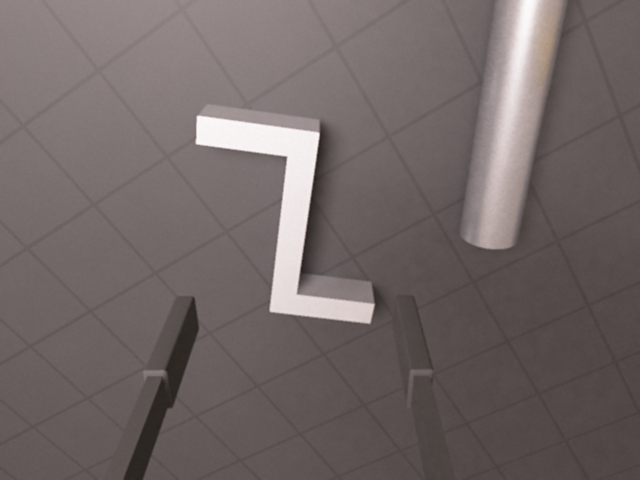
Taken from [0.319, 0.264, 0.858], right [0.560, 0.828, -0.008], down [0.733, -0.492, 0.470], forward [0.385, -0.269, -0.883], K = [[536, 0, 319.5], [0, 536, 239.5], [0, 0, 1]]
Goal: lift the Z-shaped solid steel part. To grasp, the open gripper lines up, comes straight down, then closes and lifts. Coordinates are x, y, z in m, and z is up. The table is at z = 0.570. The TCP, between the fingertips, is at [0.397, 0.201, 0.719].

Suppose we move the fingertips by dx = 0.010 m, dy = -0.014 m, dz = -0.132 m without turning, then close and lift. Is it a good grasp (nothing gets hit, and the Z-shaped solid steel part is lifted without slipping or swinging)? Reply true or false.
true

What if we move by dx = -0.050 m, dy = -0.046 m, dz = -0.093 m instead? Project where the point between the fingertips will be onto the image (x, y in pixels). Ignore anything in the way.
[158, 163]

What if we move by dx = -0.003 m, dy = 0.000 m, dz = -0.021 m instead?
[293, 272]

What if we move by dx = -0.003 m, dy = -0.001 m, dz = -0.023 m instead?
[290, 269]

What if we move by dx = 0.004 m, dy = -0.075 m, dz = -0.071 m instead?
[177, 301]
